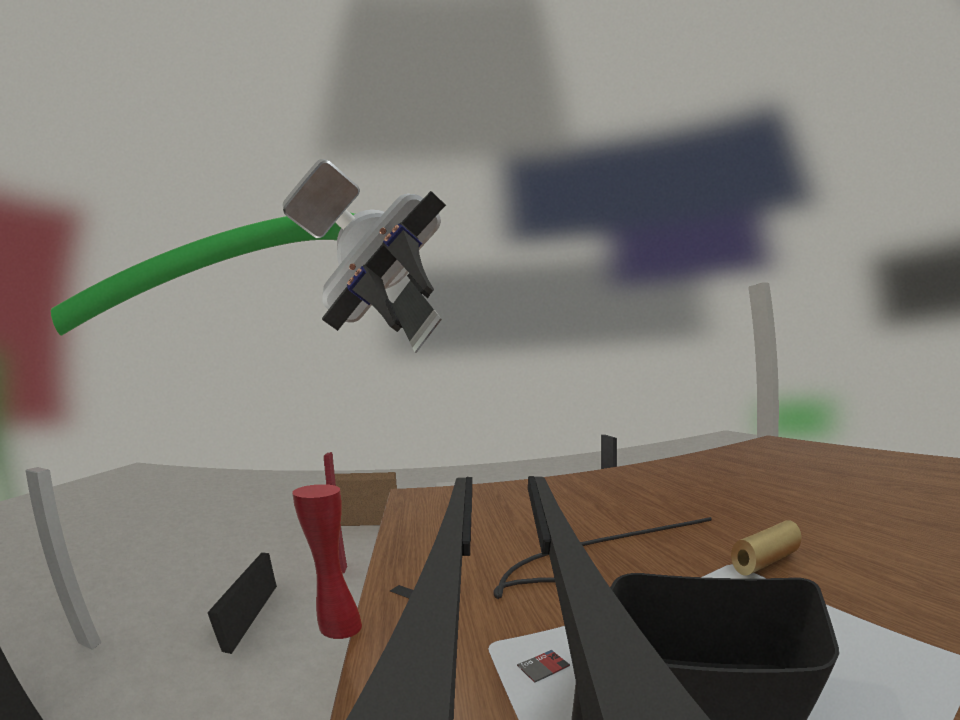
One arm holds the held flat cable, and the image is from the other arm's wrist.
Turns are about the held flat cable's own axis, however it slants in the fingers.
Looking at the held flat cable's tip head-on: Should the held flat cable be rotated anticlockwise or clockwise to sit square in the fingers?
clockwise
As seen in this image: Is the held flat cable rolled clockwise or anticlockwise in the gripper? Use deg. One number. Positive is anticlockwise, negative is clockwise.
4
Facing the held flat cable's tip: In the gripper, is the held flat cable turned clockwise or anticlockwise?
anticlockwise
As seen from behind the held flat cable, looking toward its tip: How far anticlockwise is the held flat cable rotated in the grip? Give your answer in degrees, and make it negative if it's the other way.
-4
